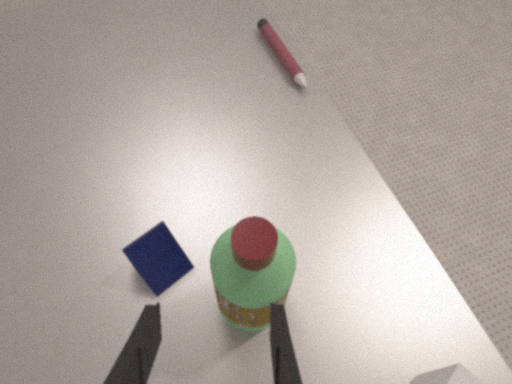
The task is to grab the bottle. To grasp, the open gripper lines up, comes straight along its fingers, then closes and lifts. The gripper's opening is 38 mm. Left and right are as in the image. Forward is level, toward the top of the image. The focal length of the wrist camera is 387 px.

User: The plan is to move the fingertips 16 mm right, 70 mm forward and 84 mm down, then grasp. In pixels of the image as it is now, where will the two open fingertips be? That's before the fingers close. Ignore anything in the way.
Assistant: (225, 237) and (285, 237)

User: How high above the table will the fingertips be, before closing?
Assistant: 105 mm

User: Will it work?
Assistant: Yes

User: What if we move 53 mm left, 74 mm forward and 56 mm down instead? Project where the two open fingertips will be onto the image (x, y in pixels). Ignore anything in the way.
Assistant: (101, 207) and (168, 208)

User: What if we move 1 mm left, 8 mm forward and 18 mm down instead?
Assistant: (169, 311) and (264, 311)

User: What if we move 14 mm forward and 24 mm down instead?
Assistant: (175, 299) and (266, 299)

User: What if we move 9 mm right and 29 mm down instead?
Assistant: (195, 337) and (286, 336)
